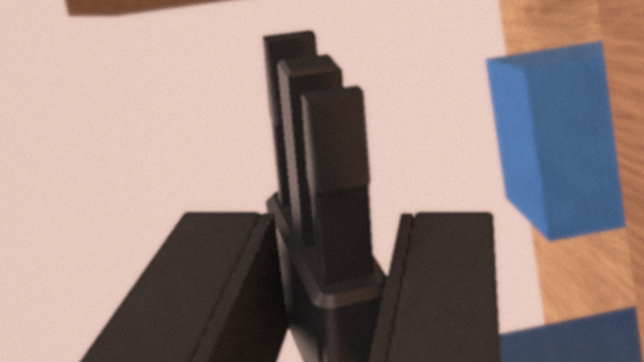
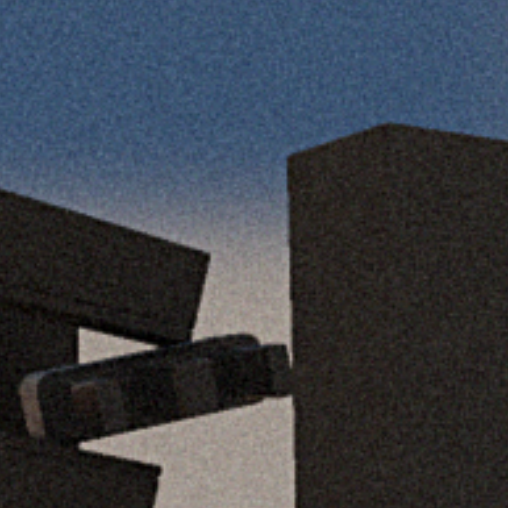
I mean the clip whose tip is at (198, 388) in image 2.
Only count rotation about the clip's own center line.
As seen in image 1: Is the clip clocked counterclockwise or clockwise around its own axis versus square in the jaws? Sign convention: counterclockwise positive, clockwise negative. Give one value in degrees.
25.0
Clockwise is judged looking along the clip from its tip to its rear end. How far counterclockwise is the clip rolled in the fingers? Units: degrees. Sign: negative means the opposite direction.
25.0
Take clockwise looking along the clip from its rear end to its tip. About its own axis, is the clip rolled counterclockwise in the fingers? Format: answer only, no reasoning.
No
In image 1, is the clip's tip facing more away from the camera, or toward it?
Toward
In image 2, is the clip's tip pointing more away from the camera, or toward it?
Toward
